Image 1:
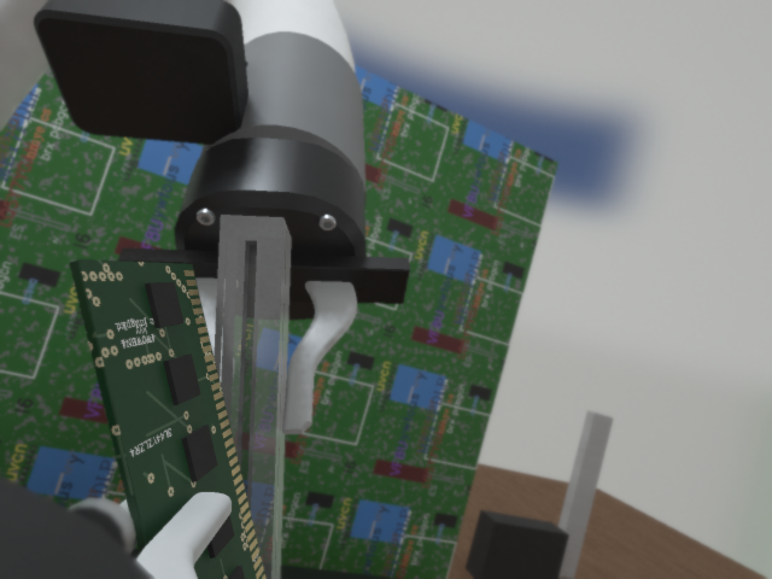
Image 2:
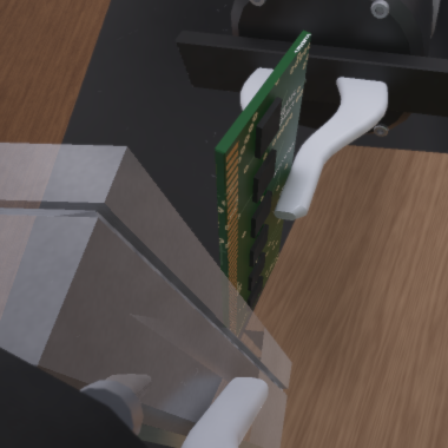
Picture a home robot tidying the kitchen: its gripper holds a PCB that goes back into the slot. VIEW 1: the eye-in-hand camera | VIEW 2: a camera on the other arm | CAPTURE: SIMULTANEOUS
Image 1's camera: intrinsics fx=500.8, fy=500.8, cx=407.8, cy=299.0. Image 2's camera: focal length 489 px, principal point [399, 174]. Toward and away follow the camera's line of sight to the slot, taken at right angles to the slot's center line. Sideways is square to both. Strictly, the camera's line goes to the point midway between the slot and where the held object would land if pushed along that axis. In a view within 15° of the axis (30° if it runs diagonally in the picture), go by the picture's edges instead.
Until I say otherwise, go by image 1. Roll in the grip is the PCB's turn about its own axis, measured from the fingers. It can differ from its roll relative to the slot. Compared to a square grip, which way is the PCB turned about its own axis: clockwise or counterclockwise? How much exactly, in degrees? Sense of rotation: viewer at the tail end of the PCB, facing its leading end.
14° counterclockwise
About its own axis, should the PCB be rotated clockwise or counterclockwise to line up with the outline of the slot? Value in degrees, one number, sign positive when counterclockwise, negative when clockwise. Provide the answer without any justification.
-14
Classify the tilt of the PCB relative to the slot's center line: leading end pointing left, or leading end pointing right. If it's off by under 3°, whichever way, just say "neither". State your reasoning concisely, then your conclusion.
Leading end at [238, 472]
10 mm back along its center line: [215, 492]
If it were straight, that would be at [228, 484]
The difference has a component of 13.3 px left
At about 5.42 px/mm, that's 13.3 / 5.42 = 2.5 mm
Its tail end leans asin(2.5 / 10) = 14° that way, so its leading end points right
Answer: Right
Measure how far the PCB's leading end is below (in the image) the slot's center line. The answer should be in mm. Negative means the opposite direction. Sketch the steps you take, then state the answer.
Leading end at [238, 472], slot at [243, 440]
Gap along the axis ≈ 5.5 mm
Pushed straight in, it lands at [242, 466]
Its miss has a component of 25.7 px toward the bottom of the picture
Scale that way ≈ 4.58 px/mm
Offset = 25.7 / 4.58 = 5.6 mm
Answer: 5.6
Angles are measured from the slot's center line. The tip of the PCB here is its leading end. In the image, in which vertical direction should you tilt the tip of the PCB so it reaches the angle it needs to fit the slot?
Down
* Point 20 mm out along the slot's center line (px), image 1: [224, 460]
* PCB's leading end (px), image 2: [224, 285]
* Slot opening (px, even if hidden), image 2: [210, 302]
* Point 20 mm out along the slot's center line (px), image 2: [231, 212]
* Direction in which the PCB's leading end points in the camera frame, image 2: [-0.27, 0.72, -0.64]
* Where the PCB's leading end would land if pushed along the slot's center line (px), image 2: [218, 311]
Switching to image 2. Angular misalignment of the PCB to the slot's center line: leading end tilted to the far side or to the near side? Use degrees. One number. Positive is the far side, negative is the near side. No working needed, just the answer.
-3
